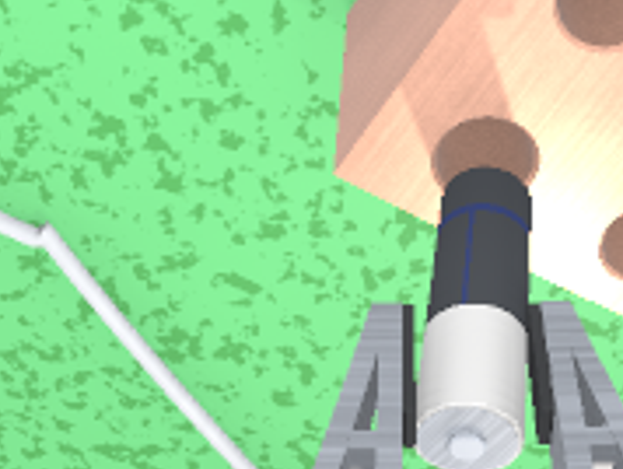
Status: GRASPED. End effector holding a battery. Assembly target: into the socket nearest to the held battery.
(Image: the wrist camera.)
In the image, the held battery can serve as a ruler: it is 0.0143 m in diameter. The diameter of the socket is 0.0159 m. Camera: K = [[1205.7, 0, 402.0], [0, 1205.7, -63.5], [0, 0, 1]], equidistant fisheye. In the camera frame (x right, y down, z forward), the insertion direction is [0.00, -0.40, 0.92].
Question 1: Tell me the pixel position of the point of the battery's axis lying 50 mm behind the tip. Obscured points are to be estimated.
(467, 441)
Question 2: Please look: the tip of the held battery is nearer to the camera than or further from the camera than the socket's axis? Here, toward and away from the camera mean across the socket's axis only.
Further
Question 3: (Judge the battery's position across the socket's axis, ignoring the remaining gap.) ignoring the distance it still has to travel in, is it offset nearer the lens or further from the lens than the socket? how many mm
further from the lens, 4.3 mm
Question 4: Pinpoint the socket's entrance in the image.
(485, 162)
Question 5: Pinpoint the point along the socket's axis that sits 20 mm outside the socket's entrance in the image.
(493, 239)
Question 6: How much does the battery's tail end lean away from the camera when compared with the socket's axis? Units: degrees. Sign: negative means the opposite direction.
1
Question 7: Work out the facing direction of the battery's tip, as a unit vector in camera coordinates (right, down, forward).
[0.10, -0.43, 0.90]
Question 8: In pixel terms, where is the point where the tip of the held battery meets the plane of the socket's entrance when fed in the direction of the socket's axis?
(485, 184)
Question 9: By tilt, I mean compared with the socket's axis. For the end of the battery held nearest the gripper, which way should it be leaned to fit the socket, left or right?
right
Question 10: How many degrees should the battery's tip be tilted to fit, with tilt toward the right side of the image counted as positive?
-6°
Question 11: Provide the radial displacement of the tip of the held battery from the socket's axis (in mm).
4.3 mm
